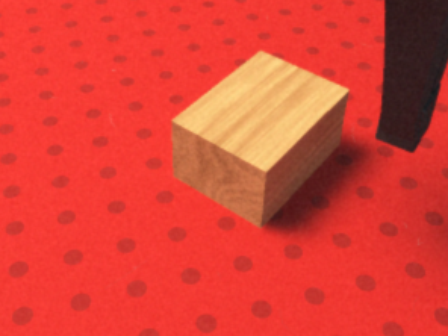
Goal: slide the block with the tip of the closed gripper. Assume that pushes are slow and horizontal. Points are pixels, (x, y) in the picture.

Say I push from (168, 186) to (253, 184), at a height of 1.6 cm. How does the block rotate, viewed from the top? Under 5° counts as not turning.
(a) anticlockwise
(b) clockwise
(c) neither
a

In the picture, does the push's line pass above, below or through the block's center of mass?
Below it

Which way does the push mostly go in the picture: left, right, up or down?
right
